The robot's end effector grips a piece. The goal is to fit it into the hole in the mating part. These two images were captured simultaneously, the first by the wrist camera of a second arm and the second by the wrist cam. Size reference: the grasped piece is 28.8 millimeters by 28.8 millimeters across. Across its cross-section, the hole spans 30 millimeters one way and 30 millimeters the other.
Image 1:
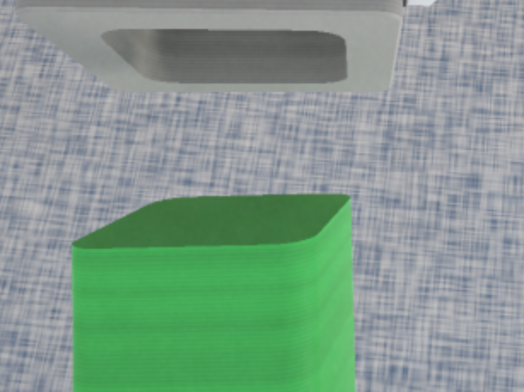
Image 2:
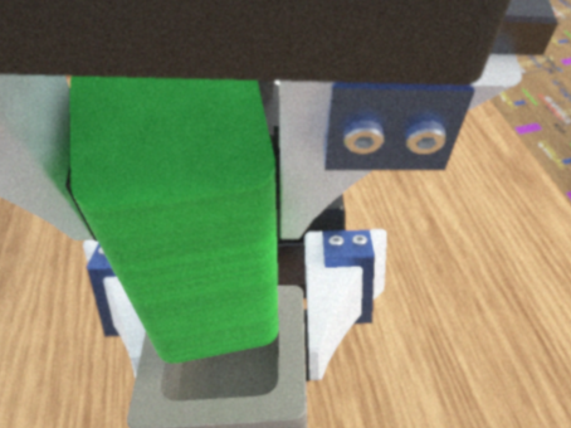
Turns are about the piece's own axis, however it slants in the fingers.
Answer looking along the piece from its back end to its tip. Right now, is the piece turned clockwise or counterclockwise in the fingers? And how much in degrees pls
Counterclockwise, 10°
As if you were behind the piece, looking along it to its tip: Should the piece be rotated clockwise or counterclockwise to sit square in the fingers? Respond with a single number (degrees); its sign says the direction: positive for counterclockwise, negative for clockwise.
-10
